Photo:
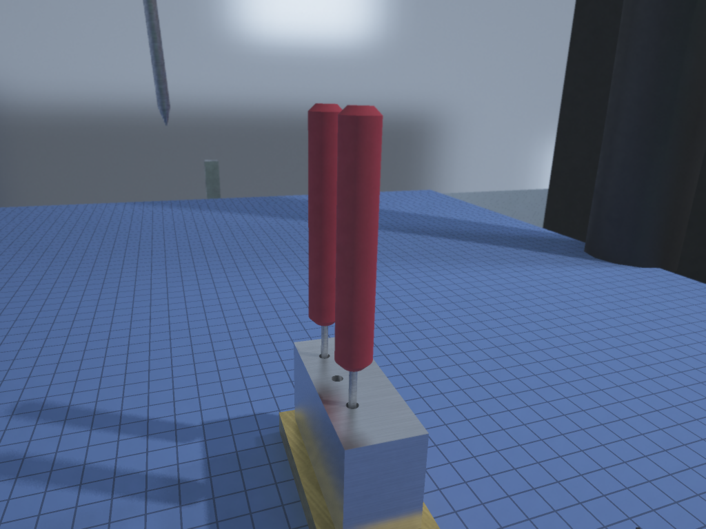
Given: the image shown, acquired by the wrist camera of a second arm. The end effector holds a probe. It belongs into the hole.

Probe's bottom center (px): (166, 125)
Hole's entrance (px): (337, 378)
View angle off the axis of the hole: 59.1 degrees
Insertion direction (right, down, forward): [-0.02, 0.95, 0.31]
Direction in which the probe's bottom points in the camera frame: [0.01, 0.94, 0.34]
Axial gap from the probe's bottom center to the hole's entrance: 71.1 mm
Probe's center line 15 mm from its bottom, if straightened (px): (158, 35)
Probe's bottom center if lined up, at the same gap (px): (341, 122)
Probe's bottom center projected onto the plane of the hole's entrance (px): (195, 450)
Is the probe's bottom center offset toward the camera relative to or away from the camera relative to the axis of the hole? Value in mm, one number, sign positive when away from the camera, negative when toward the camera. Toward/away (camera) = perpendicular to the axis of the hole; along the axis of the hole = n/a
-26.8
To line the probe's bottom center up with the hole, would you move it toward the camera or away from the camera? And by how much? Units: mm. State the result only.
Away, 26.8 mm
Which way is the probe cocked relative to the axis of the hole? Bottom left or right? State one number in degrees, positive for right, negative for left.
2.4
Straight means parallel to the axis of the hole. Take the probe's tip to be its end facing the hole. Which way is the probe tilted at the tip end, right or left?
Right
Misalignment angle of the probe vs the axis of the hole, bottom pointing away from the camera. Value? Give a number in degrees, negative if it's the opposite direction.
1.3
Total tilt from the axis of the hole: 2.7 degrees
